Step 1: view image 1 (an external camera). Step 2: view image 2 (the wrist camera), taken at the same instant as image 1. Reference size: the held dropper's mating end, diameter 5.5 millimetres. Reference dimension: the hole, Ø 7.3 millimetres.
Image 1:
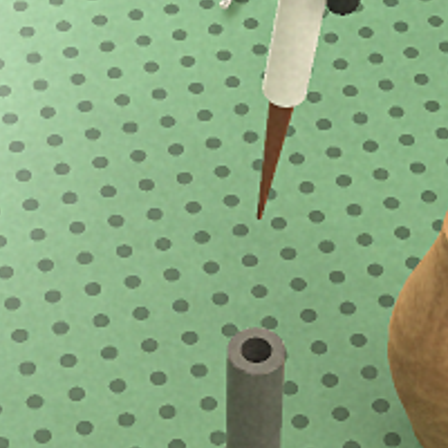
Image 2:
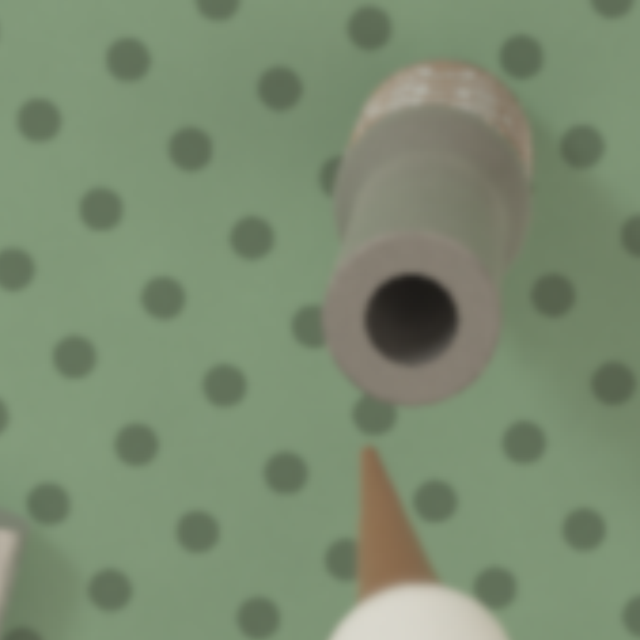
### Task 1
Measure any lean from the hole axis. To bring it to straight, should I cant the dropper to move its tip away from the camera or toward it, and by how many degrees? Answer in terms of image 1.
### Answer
Tip toward the camera, 2°
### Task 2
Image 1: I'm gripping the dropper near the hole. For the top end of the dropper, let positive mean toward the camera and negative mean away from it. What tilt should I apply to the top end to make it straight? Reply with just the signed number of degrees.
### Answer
-2
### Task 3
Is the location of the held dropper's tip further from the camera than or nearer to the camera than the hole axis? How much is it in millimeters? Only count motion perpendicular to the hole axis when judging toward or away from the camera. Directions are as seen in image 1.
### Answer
Further, 1.6 mm
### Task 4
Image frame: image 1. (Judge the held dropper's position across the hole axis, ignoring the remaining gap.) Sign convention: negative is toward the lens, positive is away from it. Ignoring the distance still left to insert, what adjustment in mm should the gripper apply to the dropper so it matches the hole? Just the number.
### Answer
-1.6
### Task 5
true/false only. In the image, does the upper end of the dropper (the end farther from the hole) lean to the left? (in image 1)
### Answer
false
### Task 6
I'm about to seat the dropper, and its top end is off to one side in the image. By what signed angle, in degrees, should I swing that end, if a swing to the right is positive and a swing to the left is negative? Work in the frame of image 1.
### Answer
-6°
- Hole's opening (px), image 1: x=256, y=350
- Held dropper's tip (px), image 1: x=259, y=217
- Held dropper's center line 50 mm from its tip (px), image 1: x=289, y=63
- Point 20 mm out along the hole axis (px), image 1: x=258, y=298
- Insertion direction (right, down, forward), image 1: [-0.05, 0.58, 0.81]
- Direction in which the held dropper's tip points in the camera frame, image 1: [-0.15, 0.55, 0.82]
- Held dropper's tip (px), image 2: x=368, y=454
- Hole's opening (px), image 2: x=411, y=319
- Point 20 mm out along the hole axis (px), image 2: x=400, y=378
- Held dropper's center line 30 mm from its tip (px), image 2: x=401, y=602
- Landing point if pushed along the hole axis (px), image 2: x=400, y=301
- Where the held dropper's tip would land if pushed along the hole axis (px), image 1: x=255, y=344
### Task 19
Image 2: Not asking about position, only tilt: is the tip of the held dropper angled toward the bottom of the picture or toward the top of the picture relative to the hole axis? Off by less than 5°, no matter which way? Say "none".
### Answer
none
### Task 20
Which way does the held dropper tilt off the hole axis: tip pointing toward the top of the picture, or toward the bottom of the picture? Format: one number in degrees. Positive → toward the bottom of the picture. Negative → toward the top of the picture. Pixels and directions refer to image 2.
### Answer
0
